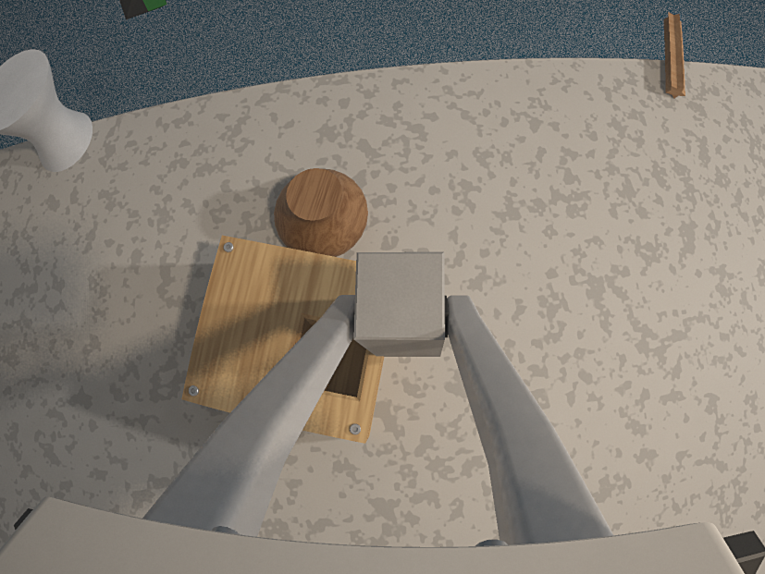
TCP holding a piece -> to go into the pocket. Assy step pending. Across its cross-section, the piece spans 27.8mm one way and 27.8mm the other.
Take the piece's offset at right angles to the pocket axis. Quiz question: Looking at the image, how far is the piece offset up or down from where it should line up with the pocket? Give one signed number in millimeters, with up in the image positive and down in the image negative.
+14 mm

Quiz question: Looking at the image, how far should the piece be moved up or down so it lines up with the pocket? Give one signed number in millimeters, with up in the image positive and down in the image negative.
-14 mm

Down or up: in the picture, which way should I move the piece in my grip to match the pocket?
down

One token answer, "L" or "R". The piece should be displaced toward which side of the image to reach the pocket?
L

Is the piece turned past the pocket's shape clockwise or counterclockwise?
counterclockwise

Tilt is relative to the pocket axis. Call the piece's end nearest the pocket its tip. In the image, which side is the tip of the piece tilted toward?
Right

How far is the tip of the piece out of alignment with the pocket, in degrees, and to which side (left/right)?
5 degrees, right
